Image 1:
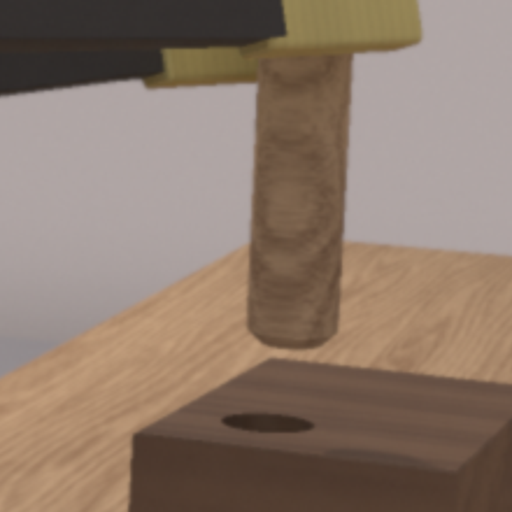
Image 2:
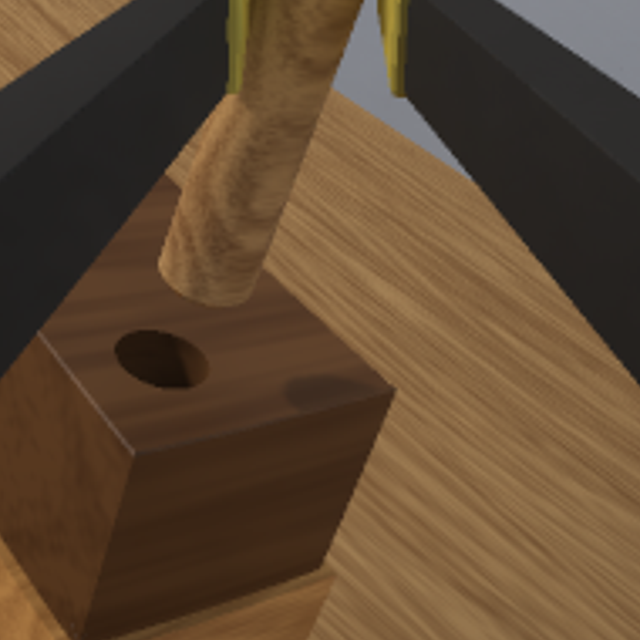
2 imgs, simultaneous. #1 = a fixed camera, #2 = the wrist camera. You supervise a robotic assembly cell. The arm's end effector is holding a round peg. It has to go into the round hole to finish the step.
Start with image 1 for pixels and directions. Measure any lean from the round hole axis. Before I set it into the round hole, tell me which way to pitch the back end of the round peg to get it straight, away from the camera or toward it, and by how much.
Away from the camera by 3.3°

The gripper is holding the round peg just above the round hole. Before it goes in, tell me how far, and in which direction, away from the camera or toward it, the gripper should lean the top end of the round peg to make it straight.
3.3 degrees, away from the camera

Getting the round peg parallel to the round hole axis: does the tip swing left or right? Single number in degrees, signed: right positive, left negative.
-0.7

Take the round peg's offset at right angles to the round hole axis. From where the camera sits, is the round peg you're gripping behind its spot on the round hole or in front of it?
In front

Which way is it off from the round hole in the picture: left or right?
Right
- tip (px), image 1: (291,342)
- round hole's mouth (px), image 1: (267,423)
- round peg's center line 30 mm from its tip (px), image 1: (302,129)
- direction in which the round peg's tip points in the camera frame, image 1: [-0.05, 0.98, 0.21]
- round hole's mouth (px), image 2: (162,359)
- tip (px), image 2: (201,287)
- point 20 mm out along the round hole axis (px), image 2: (198,237)
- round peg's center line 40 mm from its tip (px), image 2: (297,22)
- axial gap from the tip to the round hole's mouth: 11.9 mm
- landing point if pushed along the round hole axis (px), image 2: (180,357)
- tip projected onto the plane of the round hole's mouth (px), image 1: (286,425)

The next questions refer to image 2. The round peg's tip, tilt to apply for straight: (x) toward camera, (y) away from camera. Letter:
x

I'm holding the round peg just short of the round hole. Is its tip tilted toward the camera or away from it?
Away from the camera.
